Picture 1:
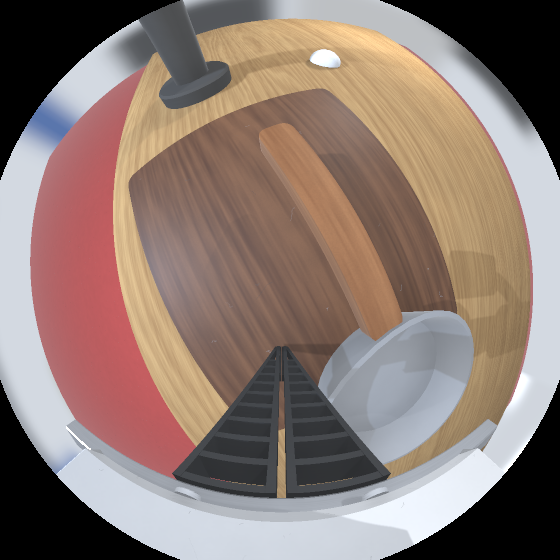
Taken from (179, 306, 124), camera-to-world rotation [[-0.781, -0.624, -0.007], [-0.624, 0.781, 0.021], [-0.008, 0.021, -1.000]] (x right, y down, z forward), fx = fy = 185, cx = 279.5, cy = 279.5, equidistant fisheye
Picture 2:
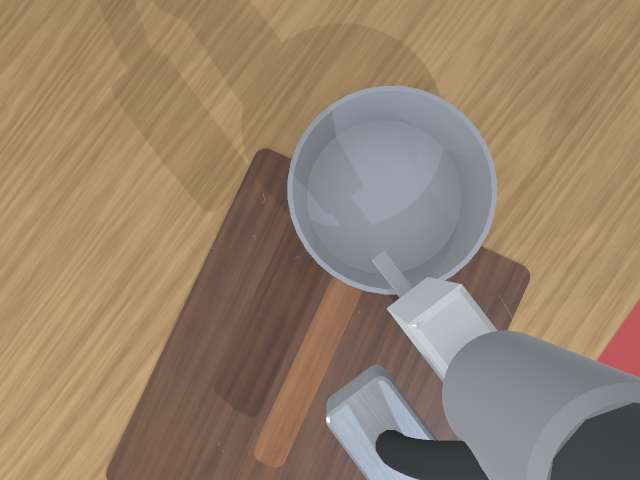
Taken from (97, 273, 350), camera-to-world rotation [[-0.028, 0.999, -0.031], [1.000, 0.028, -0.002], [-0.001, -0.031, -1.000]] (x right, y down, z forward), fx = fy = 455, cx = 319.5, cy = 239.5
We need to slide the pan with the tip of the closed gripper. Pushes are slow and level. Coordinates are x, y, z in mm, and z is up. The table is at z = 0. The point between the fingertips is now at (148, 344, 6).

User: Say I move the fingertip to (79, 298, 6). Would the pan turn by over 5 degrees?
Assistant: Yes.

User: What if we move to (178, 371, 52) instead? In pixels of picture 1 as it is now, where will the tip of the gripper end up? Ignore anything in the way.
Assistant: (199, 384)

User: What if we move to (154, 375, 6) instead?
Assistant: (248, 373)

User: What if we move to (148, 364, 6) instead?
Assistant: (264, 368)

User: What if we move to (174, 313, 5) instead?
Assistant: (280, 290)

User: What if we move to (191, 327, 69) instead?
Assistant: (210, 305)
